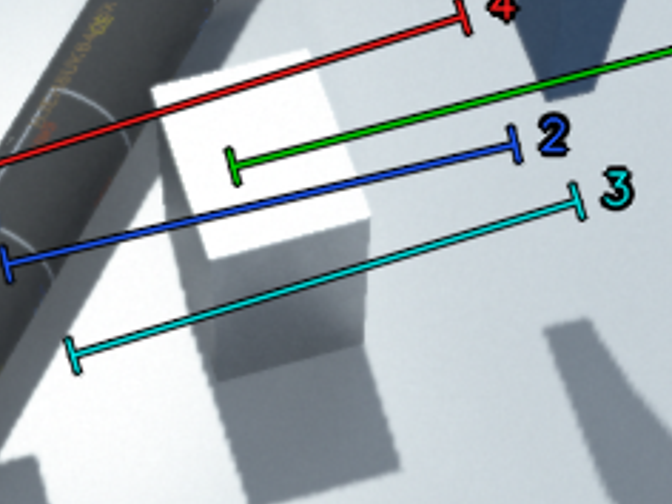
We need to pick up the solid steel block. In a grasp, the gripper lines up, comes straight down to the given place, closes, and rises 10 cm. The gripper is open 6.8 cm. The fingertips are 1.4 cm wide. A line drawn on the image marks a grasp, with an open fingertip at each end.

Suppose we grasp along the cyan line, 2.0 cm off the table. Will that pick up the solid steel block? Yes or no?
Yes
